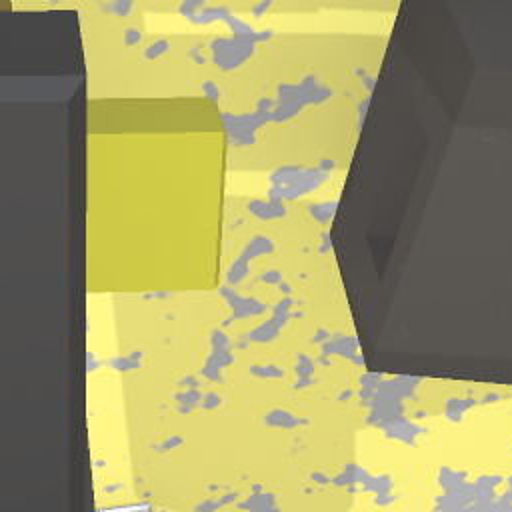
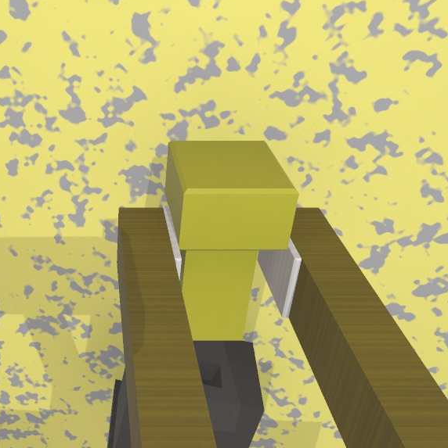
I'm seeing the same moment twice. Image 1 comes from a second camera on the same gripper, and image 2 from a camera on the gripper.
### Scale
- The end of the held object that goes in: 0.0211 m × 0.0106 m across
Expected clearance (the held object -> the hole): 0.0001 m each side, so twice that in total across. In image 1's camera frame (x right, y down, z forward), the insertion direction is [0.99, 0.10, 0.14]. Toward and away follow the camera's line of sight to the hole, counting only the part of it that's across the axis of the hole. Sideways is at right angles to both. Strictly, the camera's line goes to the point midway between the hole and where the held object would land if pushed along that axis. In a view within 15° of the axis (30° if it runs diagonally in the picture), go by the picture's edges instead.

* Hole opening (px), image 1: (395, 191)
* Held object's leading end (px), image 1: (217, 193)
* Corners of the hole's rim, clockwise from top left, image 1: (410, 97), (429, 143), (380, 283), (365, 234)
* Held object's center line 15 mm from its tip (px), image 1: (96, 196)
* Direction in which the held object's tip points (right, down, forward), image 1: [1.00, -0.02, 0.08]
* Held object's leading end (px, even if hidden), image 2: (206, 329)
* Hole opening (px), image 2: (191, 369)
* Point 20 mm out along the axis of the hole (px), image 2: (204, 328)
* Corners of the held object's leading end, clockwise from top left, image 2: (174, 319), (232, 319), (239, 340), (178, 340)
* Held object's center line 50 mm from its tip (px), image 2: (223, 202)
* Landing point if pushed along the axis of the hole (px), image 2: (190, 378)
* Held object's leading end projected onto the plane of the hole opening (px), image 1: (401, 213)
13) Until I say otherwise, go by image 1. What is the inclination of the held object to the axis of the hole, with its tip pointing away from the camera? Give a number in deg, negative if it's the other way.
-2.9
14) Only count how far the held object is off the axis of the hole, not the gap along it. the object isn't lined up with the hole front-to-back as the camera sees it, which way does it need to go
back, away from the camera
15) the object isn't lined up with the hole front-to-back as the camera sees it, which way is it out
forward, toward the camera
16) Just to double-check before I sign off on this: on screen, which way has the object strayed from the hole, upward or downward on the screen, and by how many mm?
Downward, 2.7 mm
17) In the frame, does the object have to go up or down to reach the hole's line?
It has to go up in the frame.
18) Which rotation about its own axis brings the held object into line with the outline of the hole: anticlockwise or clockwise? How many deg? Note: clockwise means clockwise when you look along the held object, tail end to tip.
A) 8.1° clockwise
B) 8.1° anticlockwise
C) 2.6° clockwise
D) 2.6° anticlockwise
A
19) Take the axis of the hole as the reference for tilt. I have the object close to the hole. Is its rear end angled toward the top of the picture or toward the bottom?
Bottom
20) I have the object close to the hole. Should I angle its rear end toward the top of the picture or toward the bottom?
Top
